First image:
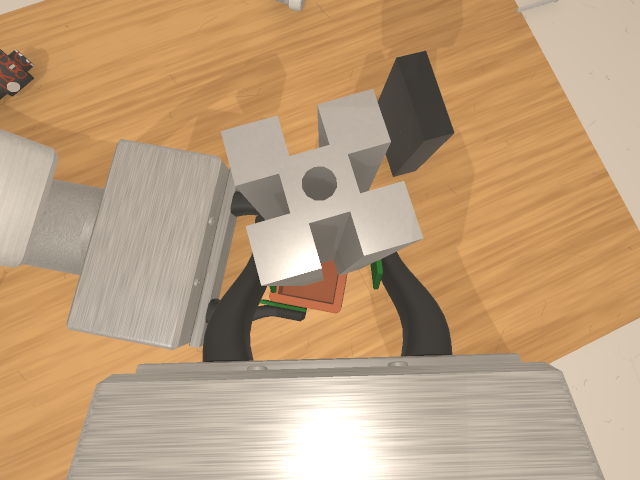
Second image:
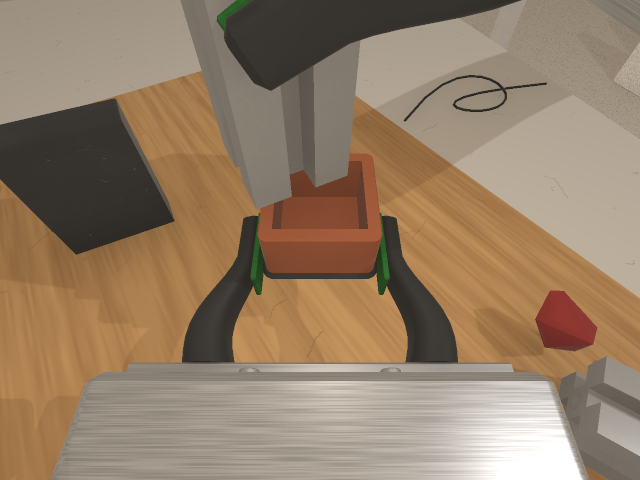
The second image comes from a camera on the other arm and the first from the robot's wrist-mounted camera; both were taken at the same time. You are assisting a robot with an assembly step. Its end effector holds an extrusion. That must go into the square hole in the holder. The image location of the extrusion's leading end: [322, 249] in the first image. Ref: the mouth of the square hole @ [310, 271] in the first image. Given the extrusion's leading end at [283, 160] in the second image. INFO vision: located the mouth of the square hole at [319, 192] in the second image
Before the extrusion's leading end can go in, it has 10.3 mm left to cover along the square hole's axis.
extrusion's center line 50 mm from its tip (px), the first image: [322, 235]

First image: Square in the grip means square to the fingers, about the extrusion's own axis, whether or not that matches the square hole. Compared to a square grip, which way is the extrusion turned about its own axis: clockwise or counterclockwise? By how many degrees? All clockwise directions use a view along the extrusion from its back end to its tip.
counterclockwise, 14°

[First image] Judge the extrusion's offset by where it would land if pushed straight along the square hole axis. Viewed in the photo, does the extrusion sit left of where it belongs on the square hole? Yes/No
No
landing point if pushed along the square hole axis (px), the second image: [286, 182]
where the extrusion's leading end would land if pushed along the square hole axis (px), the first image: [322, 251]

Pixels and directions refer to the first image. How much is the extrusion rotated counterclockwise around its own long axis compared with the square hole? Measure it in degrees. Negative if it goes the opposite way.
27

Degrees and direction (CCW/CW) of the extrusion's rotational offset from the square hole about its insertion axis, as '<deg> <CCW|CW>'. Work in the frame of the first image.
27 CCW

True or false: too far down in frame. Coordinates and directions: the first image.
False

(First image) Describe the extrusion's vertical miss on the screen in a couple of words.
Too far up
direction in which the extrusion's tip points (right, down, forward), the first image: [0.01, 0.14, 0.99]
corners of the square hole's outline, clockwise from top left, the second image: [278, 161], [361, 161], [368, 229], [271, 229]
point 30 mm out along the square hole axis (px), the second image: [319, 117]
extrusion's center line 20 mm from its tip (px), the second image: [277, 105]

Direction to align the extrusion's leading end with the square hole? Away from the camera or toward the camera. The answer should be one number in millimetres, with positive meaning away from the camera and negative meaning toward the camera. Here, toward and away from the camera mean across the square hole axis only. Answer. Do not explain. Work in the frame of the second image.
-5

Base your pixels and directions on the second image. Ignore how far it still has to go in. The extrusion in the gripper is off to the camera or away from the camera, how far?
Away from the camera, 5 mm.
